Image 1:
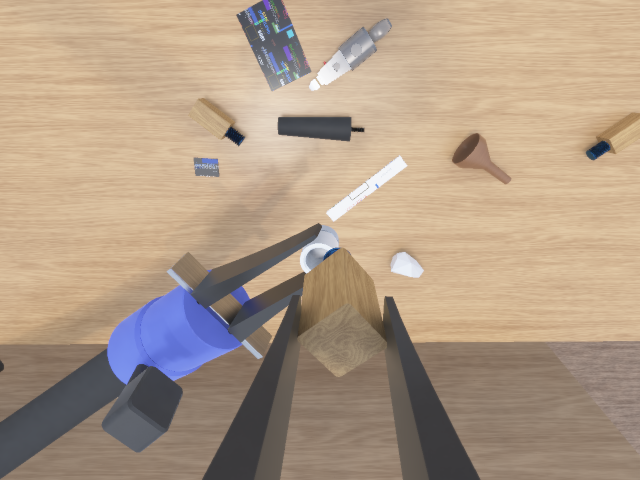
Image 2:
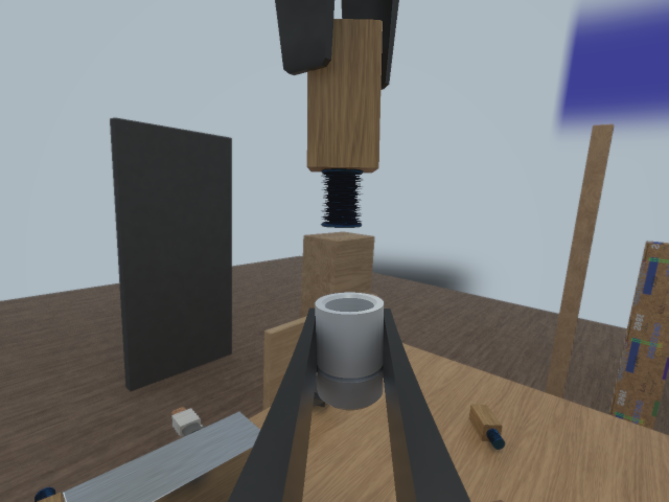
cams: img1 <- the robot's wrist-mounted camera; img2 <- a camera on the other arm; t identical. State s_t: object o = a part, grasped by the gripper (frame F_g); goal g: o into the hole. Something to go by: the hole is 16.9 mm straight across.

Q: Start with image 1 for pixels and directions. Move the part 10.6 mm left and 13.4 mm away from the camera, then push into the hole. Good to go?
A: Not yet. Tilt the part's rear end 2.3° left, pivoting on its tip. Then make that move, and slide it straight in.
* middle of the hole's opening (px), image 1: (319, 261)
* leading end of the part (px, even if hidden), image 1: (337, 260)
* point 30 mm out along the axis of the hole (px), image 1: (315, 285)
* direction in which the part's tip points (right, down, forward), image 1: [0.01, -0.40, 0.92]
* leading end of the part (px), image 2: (341, 226)
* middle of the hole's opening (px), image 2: (349, 302)
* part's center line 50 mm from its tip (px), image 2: (343, 84)
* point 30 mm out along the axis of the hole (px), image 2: (348, 214)
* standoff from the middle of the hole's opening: 24.2 mm
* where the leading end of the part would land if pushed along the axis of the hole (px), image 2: (342, 288)
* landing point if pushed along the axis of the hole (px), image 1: (338, 242)
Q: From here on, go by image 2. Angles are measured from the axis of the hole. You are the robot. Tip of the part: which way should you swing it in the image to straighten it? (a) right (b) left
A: a
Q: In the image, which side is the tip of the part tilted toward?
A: Left
